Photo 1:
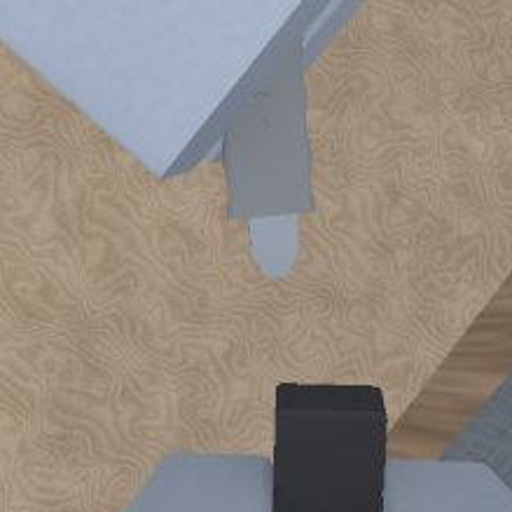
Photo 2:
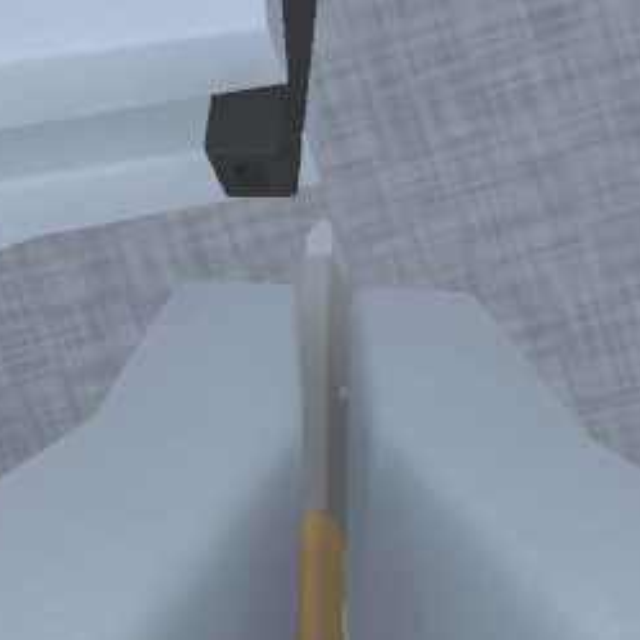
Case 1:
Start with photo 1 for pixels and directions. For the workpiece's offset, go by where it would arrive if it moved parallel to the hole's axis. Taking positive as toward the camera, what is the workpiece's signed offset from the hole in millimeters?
-8 mm
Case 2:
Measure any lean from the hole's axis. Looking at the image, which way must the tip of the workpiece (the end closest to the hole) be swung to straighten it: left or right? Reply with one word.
left
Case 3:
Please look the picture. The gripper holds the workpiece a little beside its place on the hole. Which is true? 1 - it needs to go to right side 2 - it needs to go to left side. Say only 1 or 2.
1
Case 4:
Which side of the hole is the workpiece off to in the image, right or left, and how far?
Left, 4 mm
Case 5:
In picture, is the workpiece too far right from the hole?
No
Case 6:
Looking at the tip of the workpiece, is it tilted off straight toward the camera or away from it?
Toward
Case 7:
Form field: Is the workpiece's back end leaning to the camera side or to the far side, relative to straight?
The back end leans 5° to the far side.
